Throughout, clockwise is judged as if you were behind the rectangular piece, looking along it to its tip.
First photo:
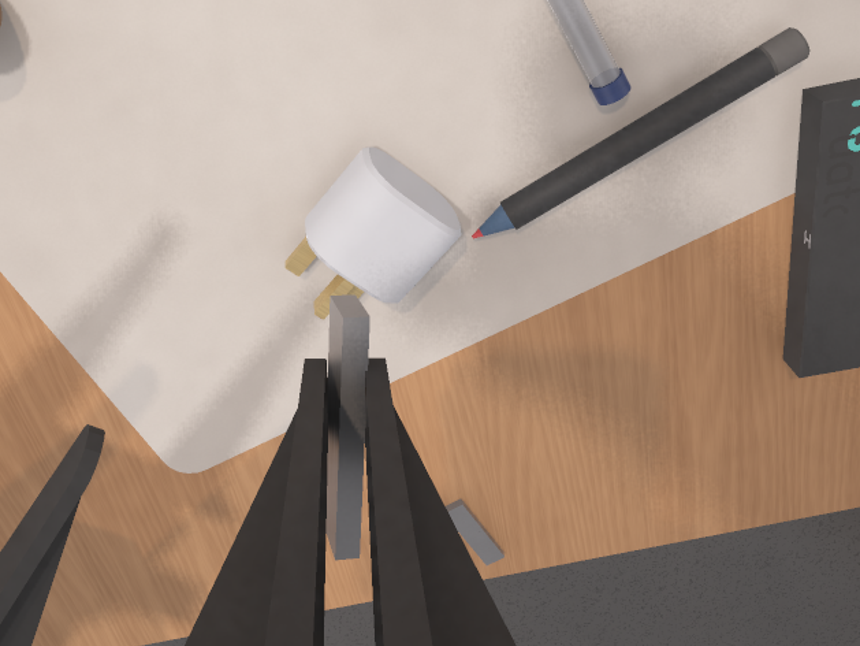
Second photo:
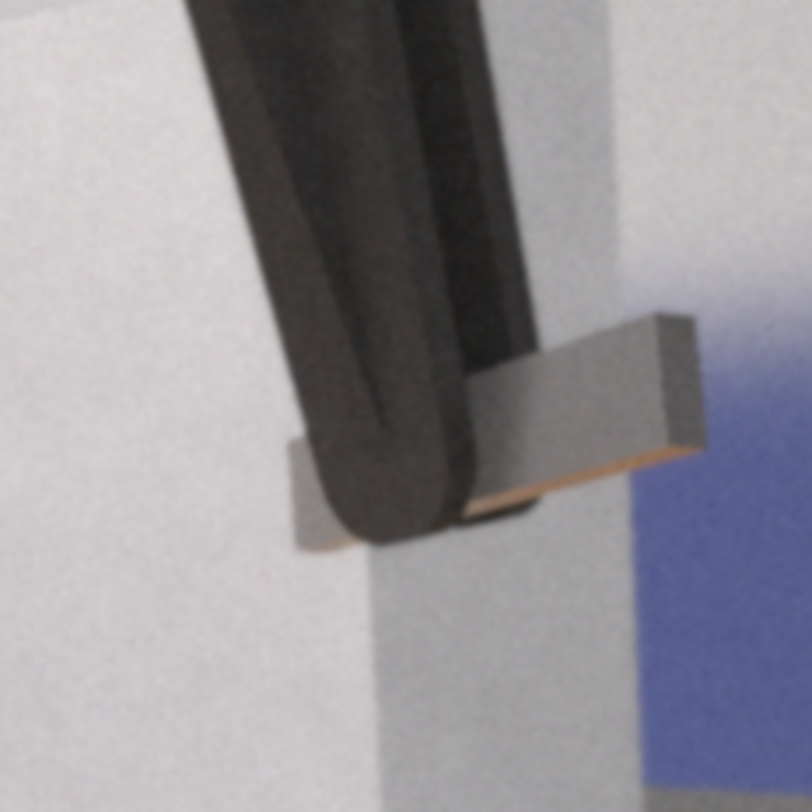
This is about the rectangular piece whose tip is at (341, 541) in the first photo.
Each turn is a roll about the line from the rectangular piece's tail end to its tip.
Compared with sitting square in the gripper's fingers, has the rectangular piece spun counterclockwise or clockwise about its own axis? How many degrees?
Counterclockwise, 12 degrees
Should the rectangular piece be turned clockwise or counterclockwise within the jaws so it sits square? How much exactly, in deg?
Clockwise, 12 degrees
